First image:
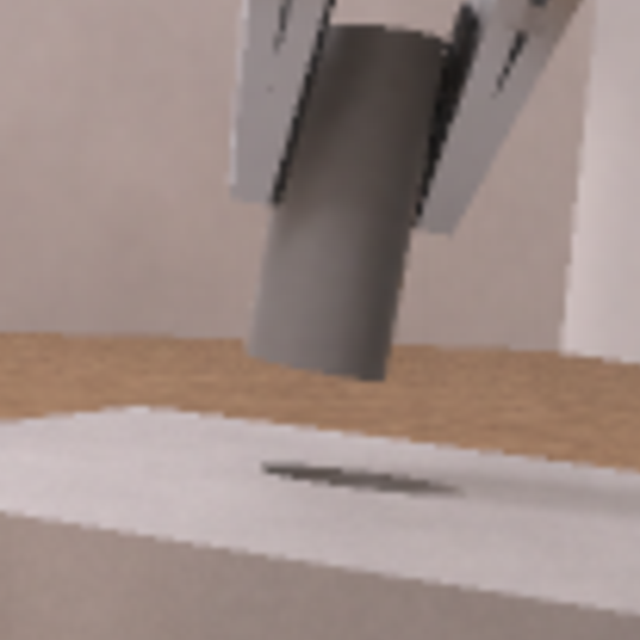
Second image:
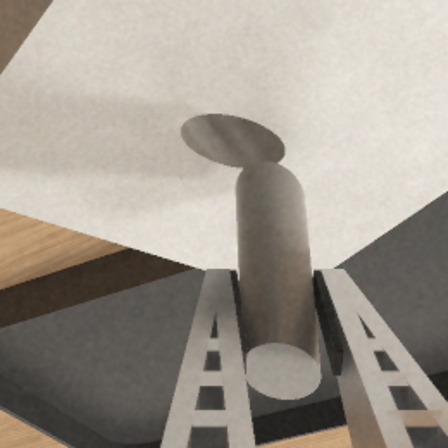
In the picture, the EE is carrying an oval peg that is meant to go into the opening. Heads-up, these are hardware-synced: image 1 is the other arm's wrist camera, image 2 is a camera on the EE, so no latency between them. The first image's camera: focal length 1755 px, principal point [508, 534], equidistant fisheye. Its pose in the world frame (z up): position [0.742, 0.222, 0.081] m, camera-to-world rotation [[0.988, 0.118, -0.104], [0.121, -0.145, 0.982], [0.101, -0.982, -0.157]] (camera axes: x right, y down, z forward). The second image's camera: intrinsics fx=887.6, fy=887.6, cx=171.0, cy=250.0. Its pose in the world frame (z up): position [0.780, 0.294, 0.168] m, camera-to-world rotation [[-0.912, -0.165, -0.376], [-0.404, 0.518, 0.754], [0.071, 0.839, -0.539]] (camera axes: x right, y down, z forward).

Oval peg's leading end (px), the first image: [313, 366]
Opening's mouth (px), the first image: [362, 479]
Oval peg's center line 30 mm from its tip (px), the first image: [360, 103]
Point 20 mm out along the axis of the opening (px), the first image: [378, 302]
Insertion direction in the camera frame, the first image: [-0.10, 0.98, 0.16]
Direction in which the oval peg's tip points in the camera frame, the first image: [-0.18, 0.98, 0.13]
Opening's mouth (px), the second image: [234, 142]
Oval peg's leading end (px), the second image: [270, 197]
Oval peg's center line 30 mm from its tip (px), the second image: [279, 333]
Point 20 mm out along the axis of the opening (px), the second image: [245, 224]
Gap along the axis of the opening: 12.1 mm
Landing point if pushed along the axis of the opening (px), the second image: [263, 149]
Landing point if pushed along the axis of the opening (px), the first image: [304, 473]
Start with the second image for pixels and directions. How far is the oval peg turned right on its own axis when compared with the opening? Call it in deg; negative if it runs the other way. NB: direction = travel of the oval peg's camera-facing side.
39
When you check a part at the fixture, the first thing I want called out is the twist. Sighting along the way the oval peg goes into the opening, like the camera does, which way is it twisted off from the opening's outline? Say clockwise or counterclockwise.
clockwise
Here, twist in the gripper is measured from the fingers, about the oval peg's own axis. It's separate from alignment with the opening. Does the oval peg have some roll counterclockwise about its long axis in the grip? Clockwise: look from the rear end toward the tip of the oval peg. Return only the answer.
Yes
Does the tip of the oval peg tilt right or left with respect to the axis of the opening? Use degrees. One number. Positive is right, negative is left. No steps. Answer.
5
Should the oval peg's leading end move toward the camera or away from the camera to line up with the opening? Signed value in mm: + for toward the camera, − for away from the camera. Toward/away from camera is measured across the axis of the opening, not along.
3.7
